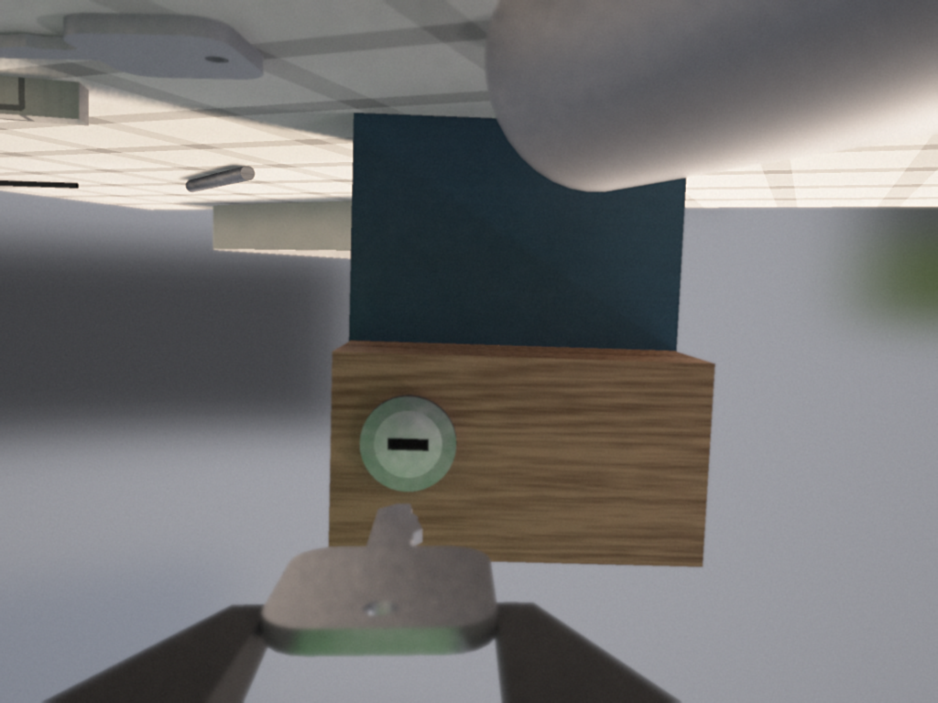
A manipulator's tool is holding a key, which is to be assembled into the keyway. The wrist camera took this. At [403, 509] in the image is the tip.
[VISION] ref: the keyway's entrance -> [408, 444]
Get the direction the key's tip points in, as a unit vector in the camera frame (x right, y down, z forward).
[-0.02, -0.09, 1.00]
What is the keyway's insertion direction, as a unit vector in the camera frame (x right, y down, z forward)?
[-0.02, -0.09, 1.00]
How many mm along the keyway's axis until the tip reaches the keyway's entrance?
Can't tell exactly from nearly end-on: roughly 26 to 44 mm. A side view would help.
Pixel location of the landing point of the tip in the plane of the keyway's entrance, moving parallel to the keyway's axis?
[411, 470]
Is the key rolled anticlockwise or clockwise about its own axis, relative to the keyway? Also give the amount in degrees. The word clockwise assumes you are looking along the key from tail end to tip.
Anticlockwise, 2 degrees
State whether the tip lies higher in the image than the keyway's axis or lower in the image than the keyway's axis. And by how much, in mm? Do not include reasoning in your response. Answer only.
Lower, 5.4 mm
